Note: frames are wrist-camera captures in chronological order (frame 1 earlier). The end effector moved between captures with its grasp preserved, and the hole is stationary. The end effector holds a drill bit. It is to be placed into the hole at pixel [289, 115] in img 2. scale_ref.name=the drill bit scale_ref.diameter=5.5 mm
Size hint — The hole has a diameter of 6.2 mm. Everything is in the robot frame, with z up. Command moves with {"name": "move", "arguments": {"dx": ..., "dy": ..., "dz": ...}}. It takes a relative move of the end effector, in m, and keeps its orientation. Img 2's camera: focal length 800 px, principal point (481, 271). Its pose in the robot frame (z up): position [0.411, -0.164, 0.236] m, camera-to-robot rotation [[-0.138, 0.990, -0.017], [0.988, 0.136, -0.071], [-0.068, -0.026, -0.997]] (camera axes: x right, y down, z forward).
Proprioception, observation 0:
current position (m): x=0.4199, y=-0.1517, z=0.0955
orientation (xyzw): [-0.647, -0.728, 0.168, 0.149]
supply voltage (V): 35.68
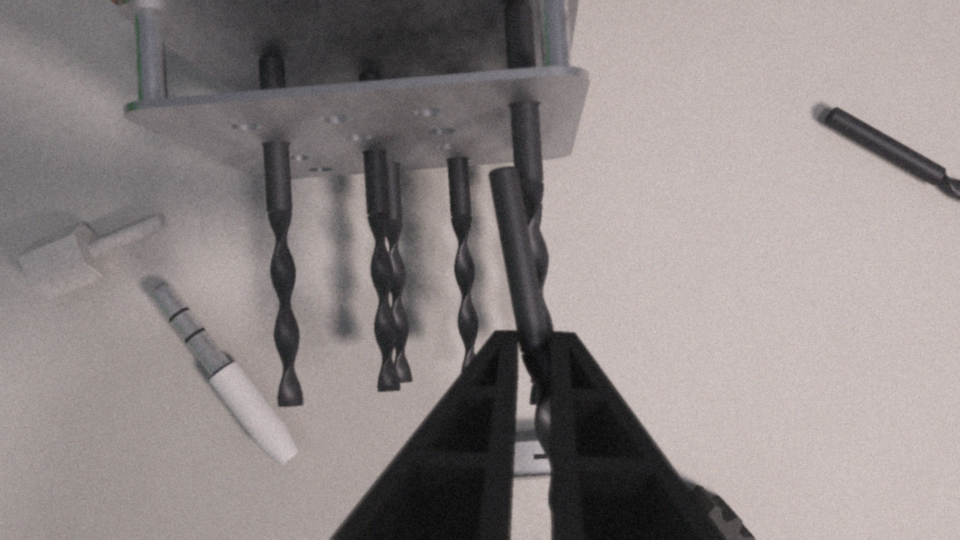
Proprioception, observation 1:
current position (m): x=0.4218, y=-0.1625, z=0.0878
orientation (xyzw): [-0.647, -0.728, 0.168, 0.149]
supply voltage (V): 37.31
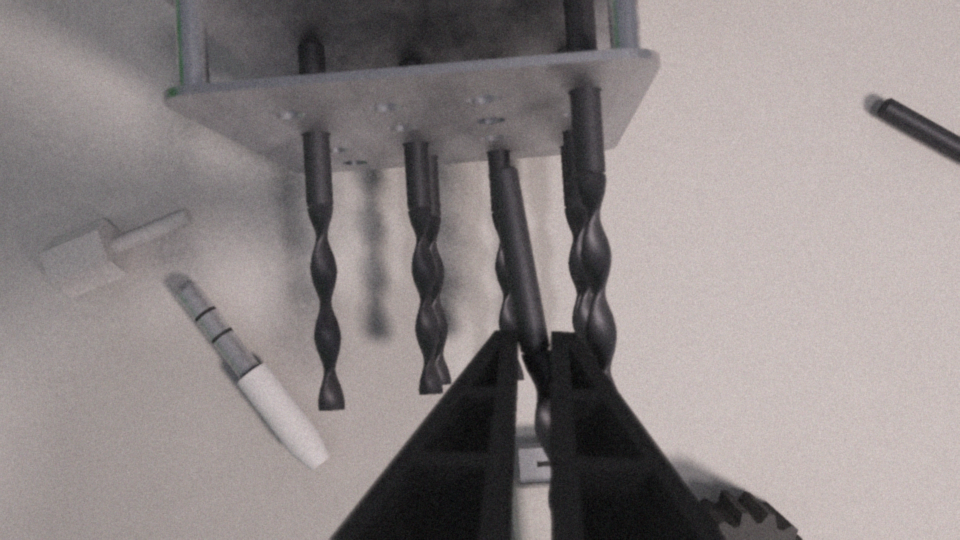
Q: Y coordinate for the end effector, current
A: -0.1625
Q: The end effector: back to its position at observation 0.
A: {"name": "move", "arguments": {"dx": -0.0019, "dy": 0.0108, "dz": 0.0077}}
